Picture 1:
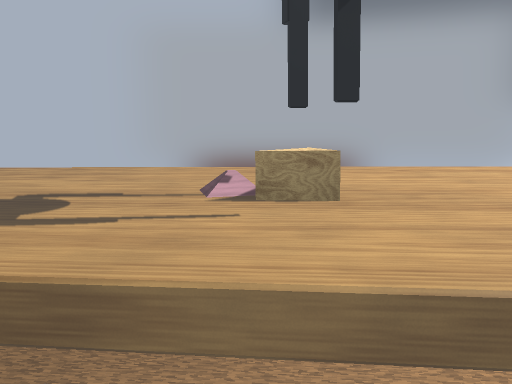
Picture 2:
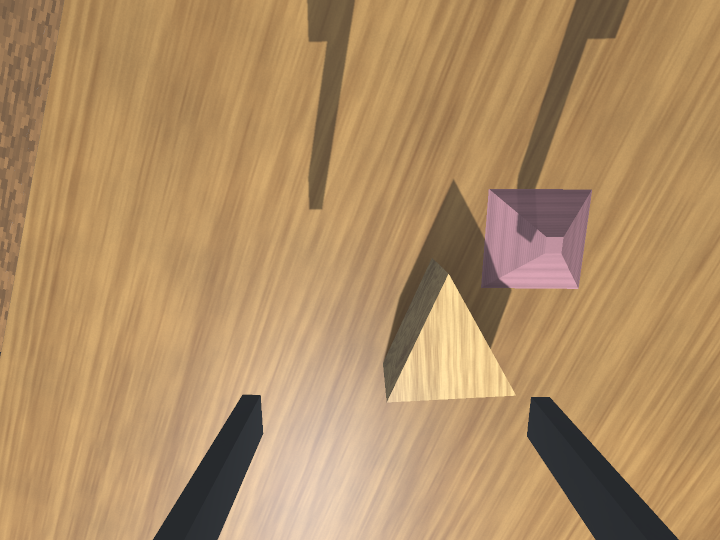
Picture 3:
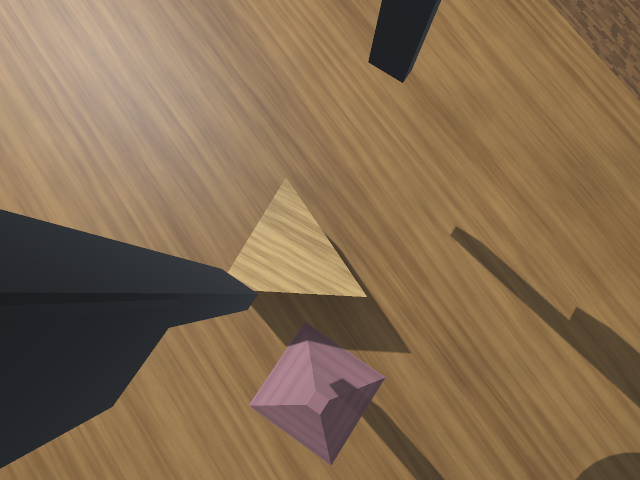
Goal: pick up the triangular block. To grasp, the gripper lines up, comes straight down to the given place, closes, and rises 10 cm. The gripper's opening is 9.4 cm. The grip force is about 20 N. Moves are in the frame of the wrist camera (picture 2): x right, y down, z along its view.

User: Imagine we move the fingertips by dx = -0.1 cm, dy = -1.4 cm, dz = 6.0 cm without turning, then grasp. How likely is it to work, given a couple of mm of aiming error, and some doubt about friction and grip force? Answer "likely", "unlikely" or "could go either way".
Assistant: unlikely

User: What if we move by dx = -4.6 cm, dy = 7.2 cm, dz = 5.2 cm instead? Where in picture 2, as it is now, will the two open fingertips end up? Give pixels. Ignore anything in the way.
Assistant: (199, 514) and (386, 516)
